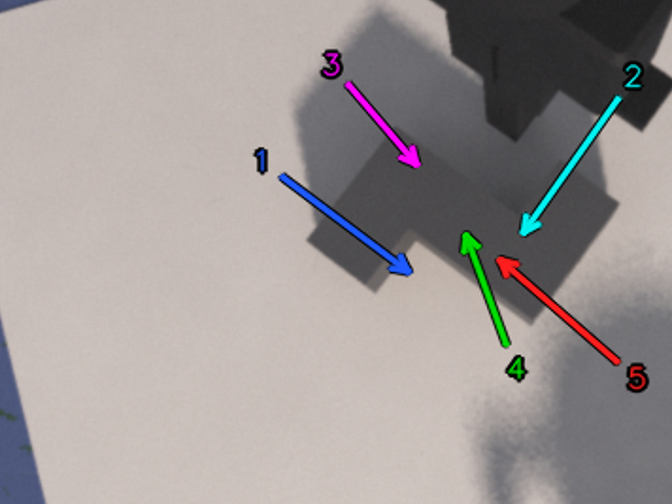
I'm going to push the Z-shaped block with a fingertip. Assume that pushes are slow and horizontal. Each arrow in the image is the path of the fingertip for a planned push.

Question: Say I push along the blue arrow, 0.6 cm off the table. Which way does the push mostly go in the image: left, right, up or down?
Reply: right

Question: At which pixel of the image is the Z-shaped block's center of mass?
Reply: [465, 228]

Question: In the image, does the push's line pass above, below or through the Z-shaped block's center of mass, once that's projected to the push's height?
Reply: Below it

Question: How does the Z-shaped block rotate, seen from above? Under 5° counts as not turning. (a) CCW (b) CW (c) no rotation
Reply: a
